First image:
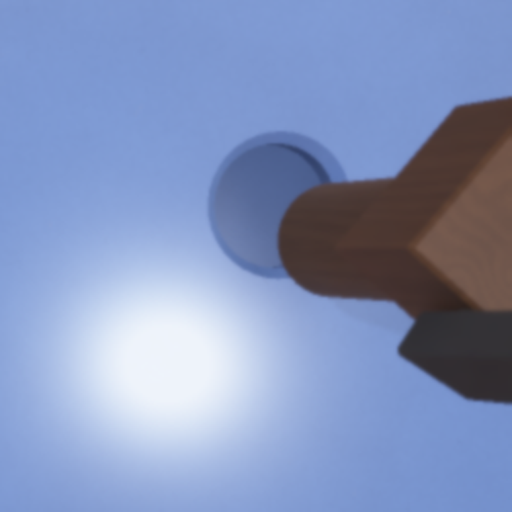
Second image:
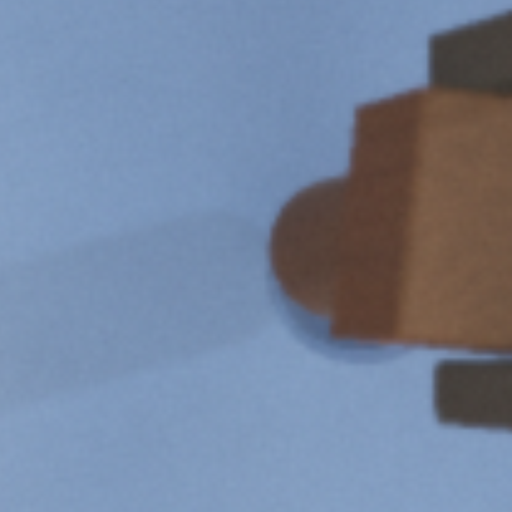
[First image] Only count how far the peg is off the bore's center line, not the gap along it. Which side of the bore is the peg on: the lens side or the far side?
the far side

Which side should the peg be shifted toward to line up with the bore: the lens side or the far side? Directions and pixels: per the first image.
the lens side

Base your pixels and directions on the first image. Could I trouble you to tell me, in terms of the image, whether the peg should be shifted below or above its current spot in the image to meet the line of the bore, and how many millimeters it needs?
Above, 5 mm

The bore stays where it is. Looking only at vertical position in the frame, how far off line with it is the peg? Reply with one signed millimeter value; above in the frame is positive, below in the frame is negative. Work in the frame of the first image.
-5 mm
